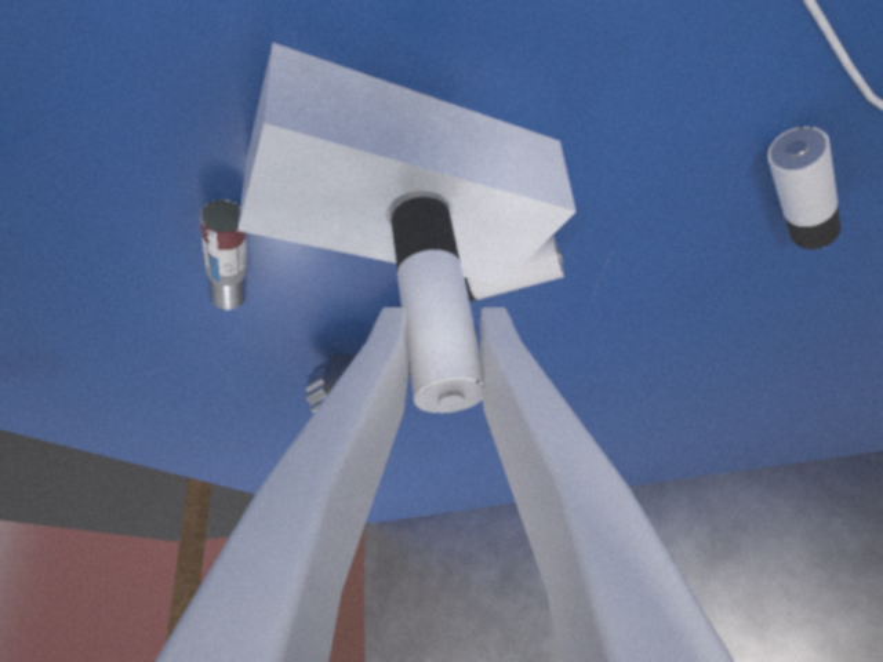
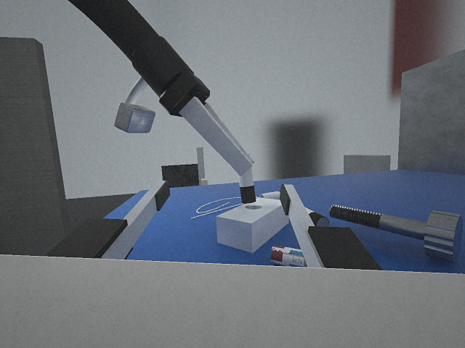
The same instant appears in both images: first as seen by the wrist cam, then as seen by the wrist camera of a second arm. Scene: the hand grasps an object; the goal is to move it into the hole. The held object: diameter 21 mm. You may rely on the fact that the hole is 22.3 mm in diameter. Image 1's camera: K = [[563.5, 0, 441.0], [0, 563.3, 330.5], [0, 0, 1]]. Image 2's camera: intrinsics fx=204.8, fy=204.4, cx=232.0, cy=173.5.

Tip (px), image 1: (420, 218)
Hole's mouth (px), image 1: (419, 214)
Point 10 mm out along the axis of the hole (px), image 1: (421, 236)
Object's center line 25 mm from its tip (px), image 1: (430, 273)
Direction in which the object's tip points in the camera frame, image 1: [-0.14, -0.83, 0.54]
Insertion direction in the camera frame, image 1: [-0.07, -0.88, 0.46]
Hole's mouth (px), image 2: (253, 206)
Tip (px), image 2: (249, 202)
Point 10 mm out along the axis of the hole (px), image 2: (253, 200)
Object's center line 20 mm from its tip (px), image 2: (247, 188)
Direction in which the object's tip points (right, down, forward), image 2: [0.13, 0.99, 0.03]
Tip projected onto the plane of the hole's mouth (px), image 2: (249, 206)
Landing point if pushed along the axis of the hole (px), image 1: (419, 202)
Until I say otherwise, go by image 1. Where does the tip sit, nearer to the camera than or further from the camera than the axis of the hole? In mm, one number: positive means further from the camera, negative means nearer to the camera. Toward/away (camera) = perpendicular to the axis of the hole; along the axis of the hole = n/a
-6.5
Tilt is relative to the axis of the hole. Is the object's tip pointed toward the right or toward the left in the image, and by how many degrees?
Toward the left, 4°
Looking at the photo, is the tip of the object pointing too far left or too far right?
It's pointing too far left.
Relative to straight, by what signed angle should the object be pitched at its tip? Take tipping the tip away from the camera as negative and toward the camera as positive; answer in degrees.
+6°
